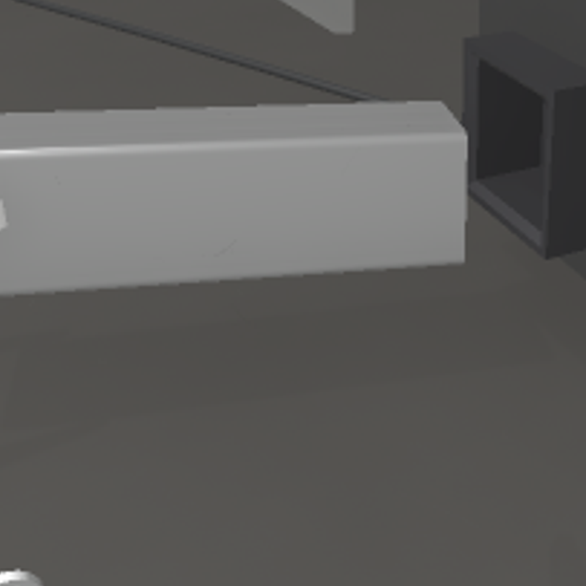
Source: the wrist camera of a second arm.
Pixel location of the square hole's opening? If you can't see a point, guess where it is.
(503, 145)
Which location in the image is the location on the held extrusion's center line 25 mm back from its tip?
(339, 184)
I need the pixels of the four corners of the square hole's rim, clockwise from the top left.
(471, 59), (542, 103), (536, 236), (469, 181)
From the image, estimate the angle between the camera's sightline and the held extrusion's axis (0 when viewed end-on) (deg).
78.6°
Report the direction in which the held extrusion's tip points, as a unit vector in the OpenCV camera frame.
[0.97, -0.05, 0.25]
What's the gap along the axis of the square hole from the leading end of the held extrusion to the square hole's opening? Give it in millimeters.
9.7 mm
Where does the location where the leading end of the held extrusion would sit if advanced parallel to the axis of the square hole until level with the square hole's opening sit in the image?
(489, 171)
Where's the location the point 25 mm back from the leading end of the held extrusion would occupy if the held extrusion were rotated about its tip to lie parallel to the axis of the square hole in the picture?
(347, 201)
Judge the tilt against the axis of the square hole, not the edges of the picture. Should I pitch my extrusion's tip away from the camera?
Yes.
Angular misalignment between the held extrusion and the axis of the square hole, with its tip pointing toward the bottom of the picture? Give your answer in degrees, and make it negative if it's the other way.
9.0
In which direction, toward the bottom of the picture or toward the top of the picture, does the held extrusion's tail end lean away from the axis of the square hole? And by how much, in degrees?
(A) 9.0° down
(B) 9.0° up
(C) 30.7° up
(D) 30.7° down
B
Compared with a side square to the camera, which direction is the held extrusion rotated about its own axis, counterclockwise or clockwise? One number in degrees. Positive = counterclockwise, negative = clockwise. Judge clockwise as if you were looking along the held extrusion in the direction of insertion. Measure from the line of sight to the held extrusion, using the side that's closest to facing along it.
-18.7
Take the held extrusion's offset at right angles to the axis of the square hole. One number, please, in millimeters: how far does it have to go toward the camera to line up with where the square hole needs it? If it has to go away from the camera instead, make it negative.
+9.3 mm
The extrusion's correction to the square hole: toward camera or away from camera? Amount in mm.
Toward camera, 9.3 mm.
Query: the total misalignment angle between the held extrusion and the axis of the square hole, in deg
15.8°
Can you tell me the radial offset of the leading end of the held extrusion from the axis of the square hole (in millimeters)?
10.6 mm
